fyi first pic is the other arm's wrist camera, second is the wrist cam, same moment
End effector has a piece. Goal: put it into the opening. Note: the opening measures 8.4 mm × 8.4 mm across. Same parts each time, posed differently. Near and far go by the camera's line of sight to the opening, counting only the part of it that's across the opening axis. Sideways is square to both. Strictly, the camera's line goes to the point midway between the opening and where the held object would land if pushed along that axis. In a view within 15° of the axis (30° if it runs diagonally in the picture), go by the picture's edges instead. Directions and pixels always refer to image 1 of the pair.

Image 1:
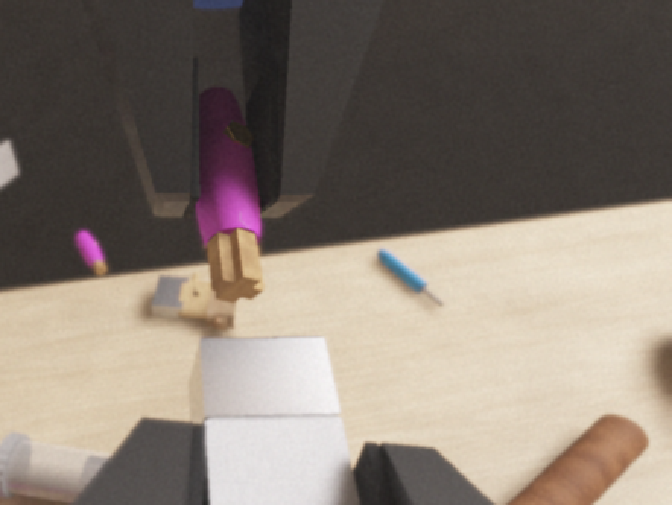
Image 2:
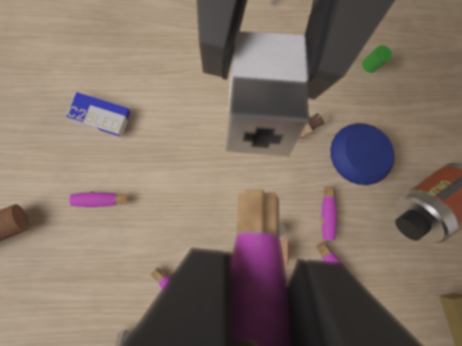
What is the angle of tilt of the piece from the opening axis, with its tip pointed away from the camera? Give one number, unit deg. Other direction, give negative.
-1

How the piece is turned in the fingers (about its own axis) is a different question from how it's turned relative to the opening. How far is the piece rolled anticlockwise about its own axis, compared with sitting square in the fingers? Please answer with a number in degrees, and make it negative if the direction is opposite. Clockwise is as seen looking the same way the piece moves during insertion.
25

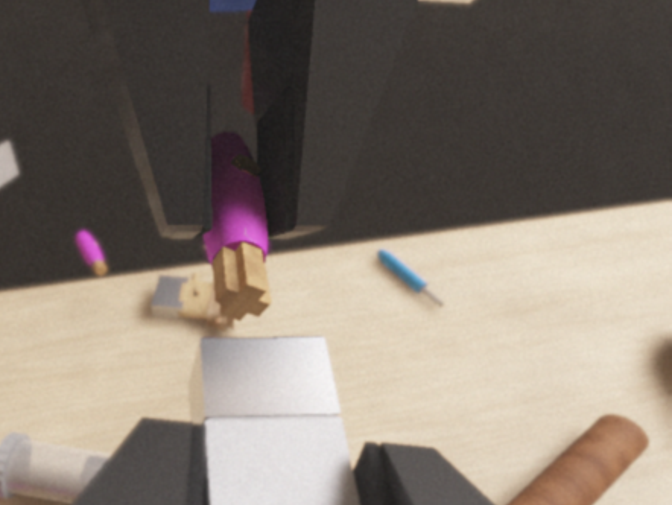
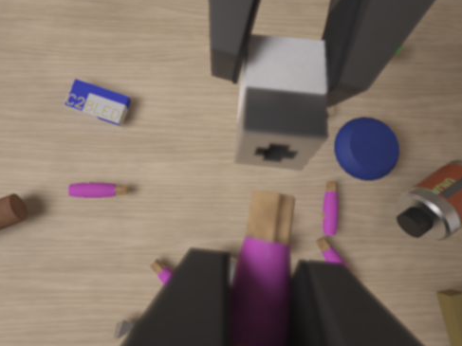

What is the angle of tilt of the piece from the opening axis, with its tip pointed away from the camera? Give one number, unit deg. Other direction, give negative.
-14

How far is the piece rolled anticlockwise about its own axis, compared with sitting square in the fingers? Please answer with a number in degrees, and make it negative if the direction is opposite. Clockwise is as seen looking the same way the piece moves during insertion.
23

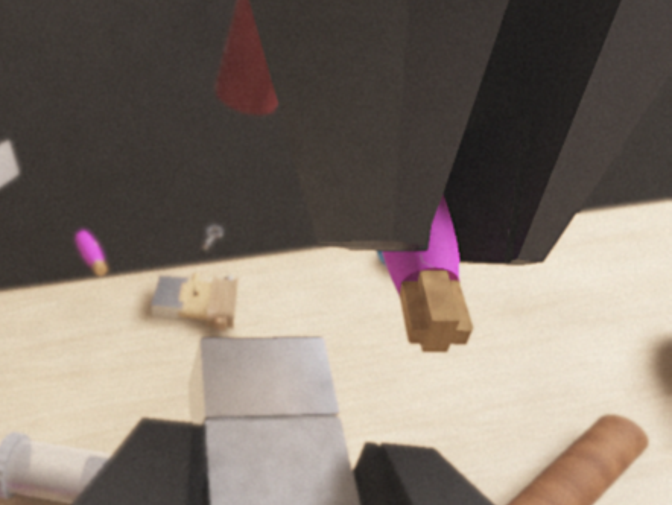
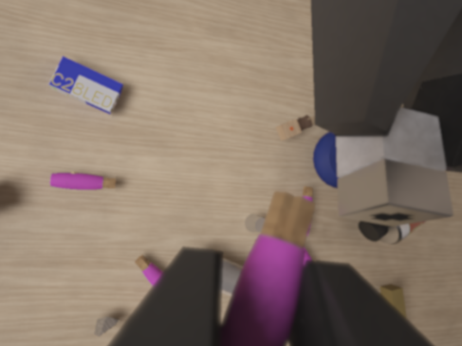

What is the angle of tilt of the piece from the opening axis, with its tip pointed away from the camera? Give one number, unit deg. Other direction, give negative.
-14

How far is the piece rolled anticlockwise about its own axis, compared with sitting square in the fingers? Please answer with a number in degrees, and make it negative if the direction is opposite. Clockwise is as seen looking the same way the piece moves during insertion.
-27

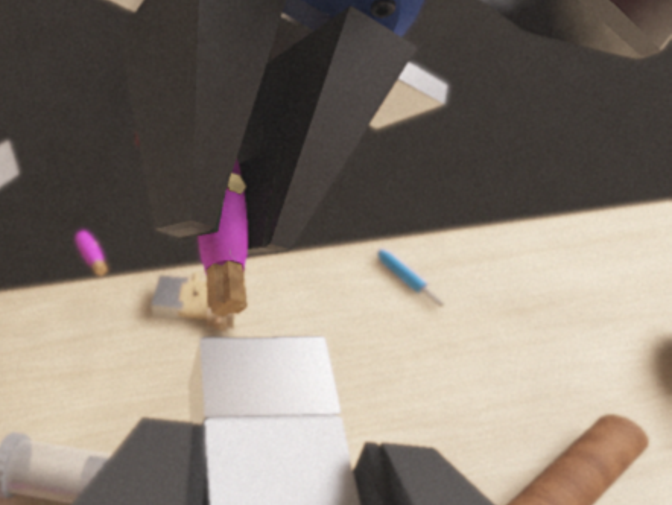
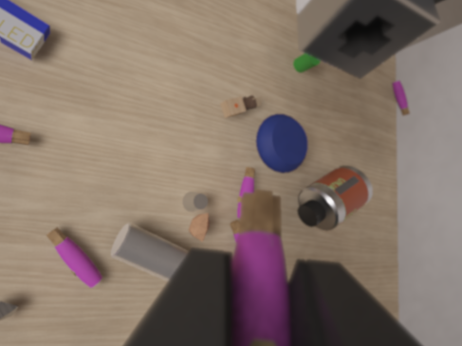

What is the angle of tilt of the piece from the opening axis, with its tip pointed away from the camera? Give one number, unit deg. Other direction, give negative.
1

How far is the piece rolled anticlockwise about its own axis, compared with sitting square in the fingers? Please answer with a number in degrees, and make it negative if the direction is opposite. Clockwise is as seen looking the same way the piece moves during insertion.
0

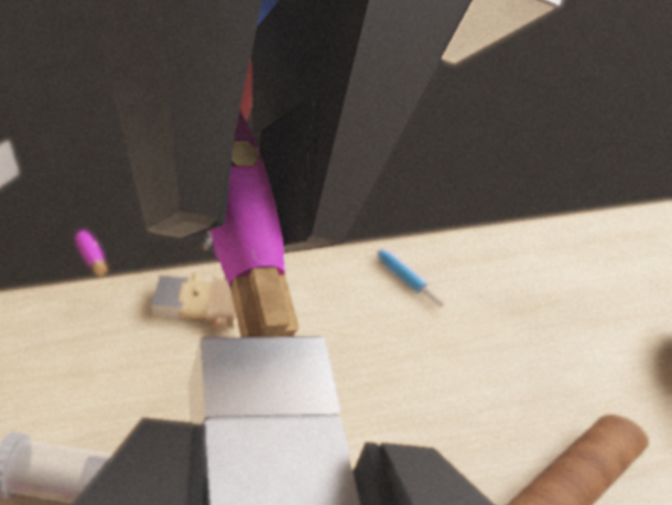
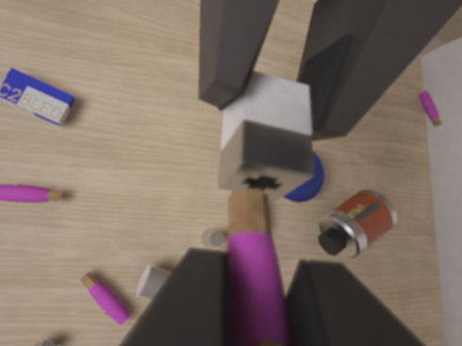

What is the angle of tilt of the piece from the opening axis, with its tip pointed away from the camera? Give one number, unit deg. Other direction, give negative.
3

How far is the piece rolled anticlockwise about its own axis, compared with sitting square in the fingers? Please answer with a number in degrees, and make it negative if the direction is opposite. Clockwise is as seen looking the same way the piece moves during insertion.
-11

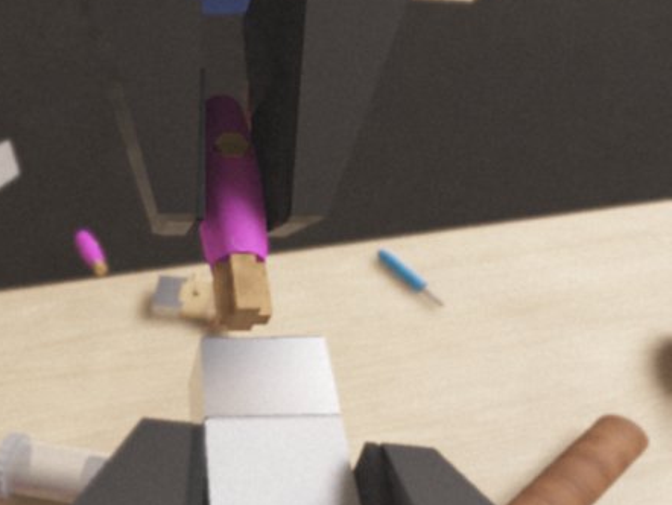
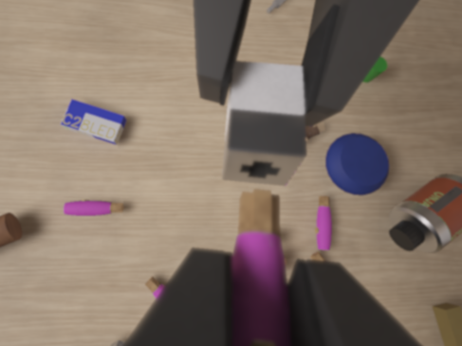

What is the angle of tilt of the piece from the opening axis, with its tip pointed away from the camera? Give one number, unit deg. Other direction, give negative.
0

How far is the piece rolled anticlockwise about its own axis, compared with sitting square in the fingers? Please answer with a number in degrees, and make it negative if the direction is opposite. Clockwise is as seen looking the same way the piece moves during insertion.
0
